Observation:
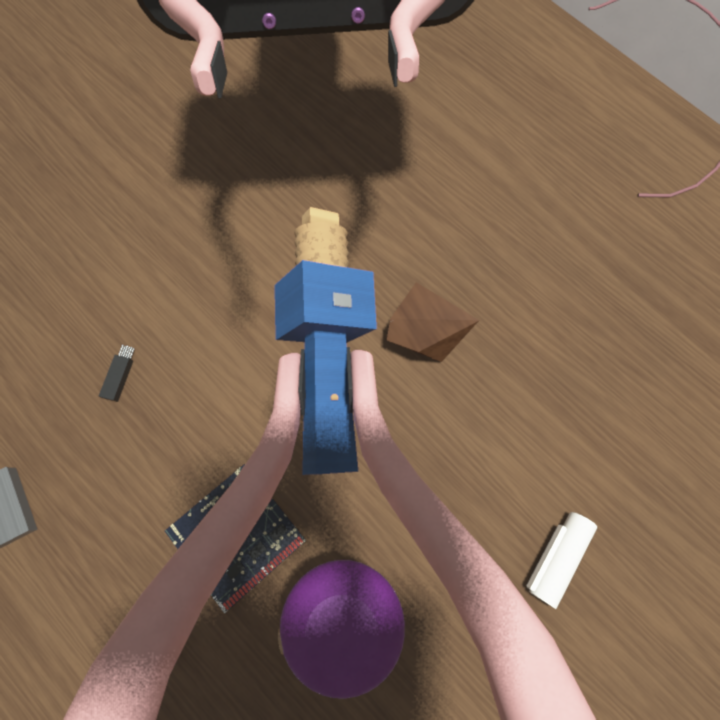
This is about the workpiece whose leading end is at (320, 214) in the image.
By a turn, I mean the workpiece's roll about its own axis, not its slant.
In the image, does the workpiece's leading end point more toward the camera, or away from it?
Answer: Away
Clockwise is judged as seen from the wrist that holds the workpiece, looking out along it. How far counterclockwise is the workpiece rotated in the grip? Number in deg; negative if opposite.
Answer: -29.3
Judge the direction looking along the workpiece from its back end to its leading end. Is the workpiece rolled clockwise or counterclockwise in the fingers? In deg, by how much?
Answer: Clockwise, 29.3 degrees
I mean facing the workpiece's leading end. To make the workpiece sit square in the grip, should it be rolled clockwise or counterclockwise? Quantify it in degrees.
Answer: Clockwise, 29.3 degrees
